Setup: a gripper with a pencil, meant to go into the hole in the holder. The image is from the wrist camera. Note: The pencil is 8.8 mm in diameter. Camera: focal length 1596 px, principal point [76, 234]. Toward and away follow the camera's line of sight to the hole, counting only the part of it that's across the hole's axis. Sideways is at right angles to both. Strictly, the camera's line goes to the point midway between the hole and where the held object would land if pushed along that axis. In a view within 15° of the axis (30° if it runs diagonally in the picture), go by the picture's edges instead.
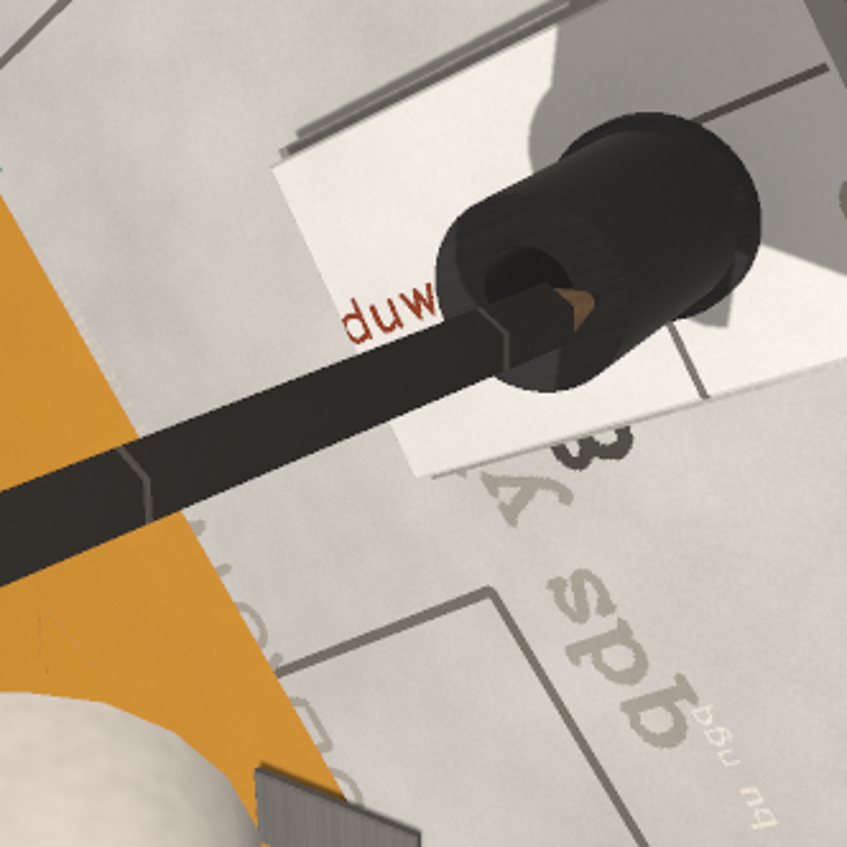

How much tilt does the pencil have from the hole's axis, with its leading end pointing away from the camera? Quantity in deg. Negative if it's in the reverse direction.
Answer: -6
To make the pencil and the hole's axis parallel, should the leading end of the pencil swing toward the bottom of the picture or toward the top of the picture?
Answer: up
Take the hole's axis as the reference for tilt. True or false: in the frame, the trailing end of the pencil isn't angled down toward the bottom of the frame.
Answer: True
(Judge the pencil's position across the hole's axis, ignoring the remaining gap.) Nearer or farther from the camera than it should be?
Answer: nearer
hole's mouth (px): [527, 294]
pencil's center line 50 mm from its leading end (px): [319, 409]
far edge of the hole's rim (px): [492, 316]
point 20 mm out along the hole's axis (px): [452, 340]
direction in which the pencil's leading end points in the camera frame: [0.77, -0.21, 0.60]
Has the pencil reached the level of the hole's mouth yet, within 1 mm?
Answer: no
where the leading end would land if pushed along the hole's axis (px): [627, 276]
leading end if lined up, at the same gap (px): [495, 313]
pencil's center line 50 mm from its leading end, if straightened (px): [382, 440]
